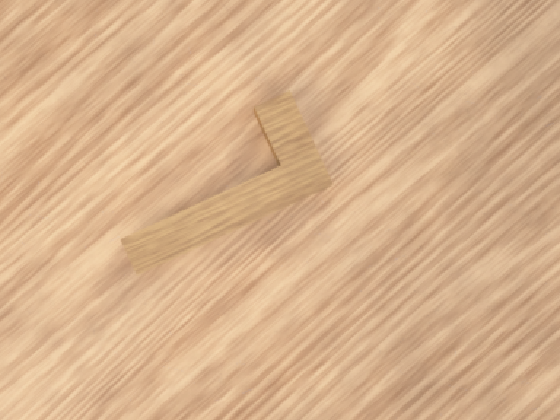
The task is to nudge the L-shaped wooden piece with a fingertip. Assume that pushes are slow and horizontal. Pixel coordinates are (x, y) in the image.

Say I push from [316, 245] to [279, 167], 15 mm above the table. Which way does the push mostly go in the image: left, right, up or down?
up

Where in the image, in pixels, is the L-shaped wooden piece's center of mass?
[240, 192]

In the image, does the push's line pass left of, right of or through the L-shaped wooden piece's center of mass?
Right of it

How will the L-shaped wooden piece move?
It slides, and turns counterclockwise by about 20° (seen from above).
